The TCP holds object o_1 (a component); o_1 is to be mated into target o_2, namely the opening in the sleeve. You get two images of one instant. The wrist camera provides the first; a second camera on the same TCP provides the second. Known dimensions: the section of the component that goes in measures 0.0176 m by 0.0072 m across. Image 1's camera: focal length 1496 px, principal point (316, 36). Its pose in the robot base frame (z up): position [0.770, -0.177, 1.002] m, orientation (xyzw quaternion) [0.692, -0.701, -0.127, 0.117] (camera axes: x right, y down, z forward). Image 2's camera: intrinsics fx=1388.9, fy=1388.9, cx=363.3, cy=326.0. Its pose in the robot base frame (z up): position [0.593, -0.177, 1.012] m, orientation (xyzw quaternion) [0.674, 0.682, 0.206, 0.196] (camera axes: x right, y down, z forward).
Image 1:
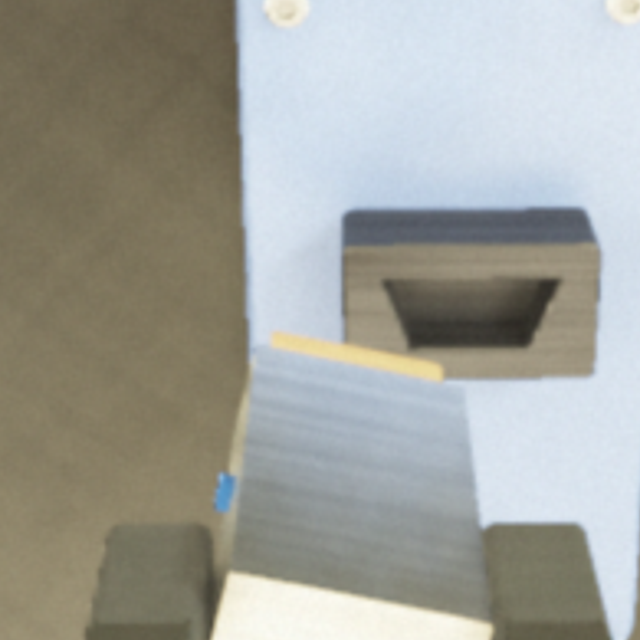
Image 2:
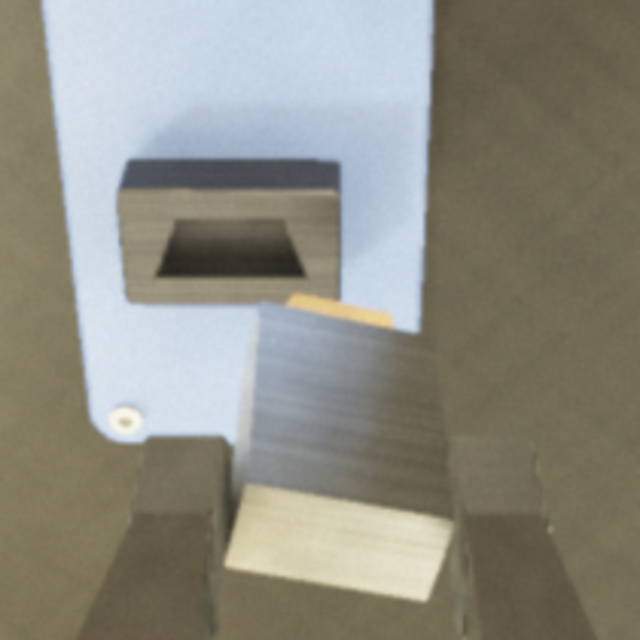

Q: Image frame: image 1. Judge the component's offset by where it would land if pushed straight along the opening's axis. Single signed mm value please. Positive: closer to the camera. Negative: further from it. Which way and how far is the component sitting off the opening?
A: 3.1
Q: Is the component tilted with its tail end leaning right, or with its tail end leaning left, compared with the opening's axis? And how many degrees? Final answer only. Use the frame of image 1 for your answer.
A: left, 0.7°
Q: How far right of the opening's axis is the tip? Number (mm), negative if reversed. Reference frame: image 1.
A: -13.6
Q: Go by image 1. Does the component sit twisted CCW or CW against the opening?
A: It sits twisted 13.6° CW.
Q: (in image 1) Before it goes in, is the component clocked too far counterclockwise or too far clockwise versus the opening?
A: clockwise
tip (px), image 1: (348, 375)
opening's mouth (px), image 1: (470, 315)
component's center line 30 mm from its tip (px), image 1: (347, 574)
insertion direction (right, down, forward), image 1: [0.01, -0.34, 0.94]
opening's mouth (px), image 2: (230, 251)
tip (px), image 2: (336, 326)
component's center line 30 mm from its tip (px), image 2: (338, 484)
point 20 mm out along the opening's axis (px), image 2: (218, 336)
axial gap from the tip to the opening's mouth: 14.8 mm
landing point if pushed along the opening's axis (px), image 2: (336, 264)
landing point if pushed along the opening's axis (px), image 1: (347, 301)
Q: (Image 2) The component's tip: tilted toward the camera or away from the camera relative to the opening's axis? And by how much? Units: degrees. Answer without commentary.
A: 0.0°
